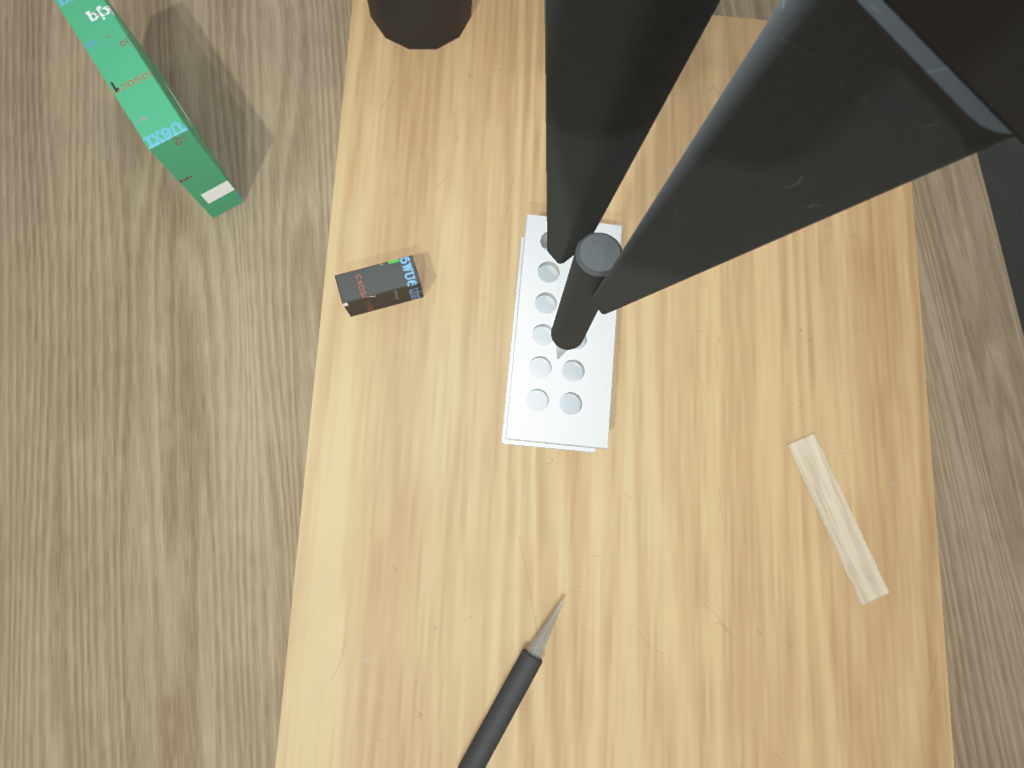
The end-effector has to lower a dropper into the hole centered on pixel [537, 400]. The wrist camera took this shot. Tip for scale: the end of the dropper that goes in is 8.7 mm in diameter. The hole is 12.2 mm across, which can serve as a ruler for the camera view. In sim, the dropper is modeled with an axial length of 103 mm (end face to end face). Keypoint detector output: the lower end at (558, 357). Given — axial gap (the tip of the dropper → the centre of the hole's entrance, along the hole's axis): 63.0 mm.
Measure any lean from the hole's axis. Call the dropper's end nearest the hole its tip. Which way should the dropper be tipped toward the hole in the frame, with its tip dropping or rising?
rising
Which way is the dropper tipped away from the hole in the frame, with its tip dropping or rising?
dropping
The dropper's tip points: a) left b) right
b
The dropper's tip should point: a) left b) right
a
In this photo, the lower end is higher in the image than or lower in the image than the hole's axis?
higher
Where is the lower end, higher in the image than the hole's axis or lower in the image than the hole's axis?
higher
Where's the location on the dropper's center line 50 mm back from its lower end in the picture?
(573, 318)
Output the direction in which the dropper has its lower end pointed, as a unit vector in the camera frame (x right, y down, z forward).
[-0.03, 0.22, 0.97]
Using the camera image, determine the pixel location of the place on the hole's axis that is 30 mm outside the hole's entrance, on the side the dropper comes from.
(545, 391)
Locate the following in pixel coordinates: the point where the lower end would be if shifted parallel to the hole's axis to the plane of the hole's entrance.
(540, 382)
